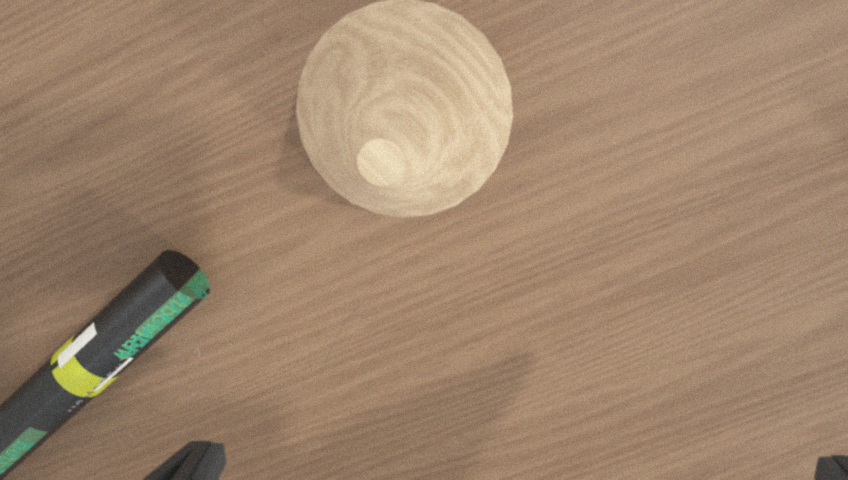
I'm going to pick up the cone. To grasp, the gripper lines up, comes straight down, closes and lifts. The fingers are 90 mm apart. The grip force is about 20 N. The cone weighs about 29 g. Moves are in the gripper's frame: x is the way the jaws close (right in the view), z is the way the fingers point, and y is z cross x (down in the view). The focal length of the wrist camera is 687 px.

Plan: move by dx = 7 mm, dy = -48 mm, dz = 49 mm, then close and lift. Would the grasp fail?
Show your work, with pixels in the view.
Open fingertips: (314, 101) and (772, 102)
Their height above the table: 32 mm
Way in: clear.
The fingers overlap it by 21 mm from their tips.
They only catch its edge, so the first finger pushes it aside.
Answer: Yes
